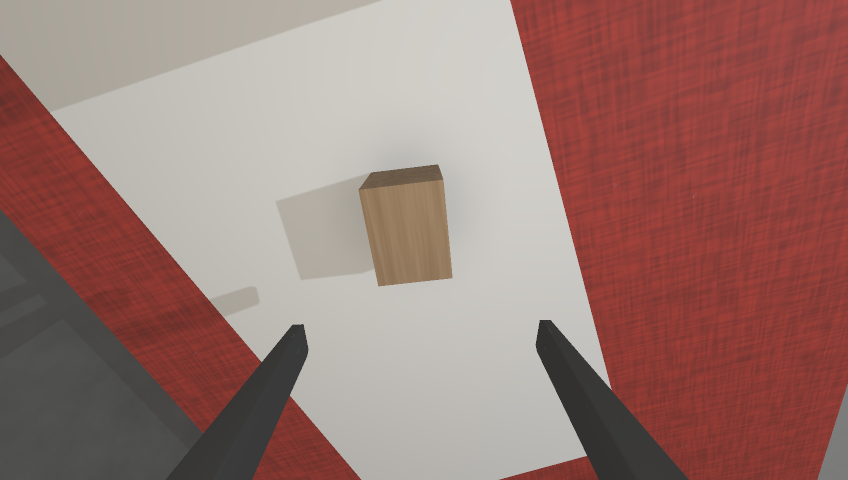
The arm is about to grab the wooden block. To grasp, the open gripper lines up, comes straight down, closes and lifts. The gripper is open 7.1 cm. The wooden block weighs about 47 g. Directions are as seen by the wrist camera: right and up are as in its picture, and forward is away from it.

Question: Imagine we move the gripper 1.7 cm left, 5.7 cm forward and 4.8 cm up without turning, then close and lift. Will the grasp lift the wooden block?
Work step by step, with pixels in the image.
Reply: Open fingertips: (315, 202) and (460, 200)
Their height above the table: 2.9 cm
Way in: clear.
The fingers overlap it by 1.2 cm from their tips.
Width at the pads: 4.0 cm
Once gripped, the pads press on it about 10° from head-on.
Weight: about 47 g
Center of mass: (409, 222), 1.5 cm horizontally from the middle of where it's gripped
The pads can hold that.
Answer: Yes.

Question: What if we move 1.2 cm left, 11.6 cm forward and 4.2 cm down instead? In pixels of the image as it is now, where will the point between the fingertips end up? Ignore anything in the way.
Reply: (406, 344)
